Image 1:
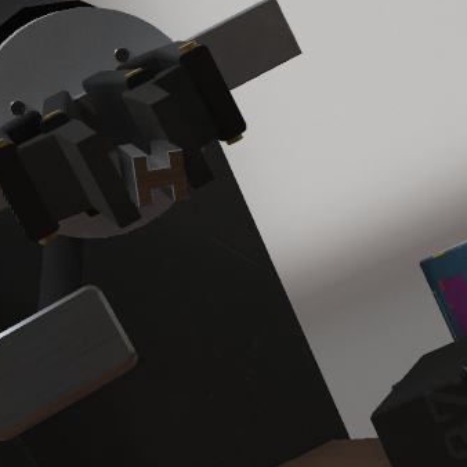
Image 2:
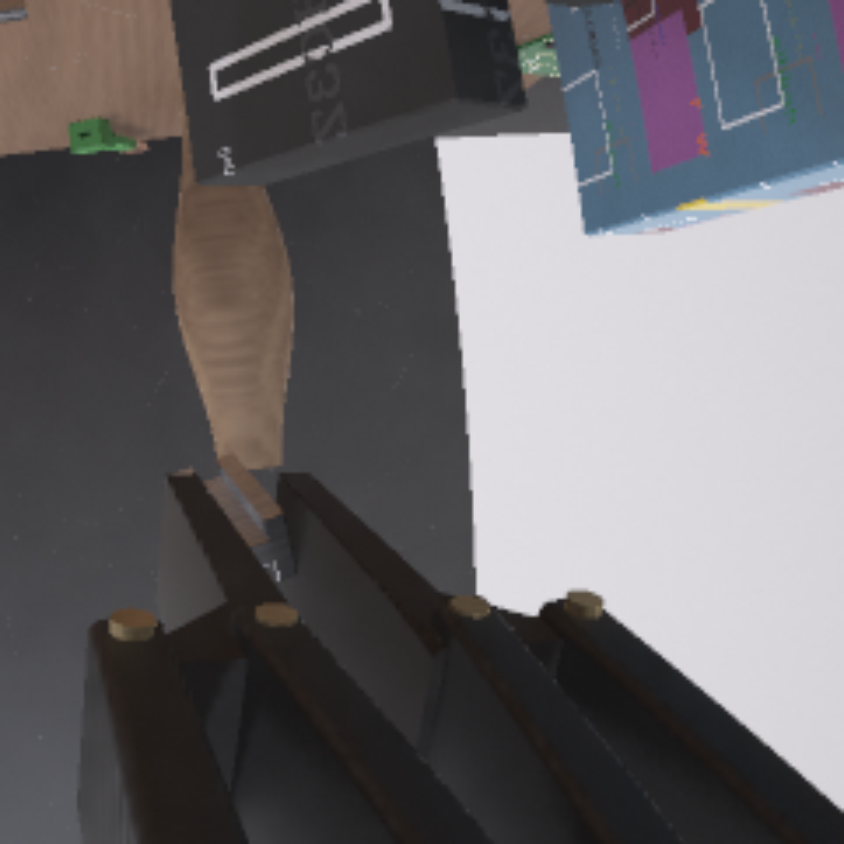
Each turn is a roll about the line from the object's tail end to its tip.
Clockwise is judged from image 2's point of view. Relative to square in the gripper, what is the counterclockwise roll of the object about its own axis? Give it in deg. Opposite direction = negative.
+19
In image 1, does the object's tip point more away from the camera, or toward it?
Toward
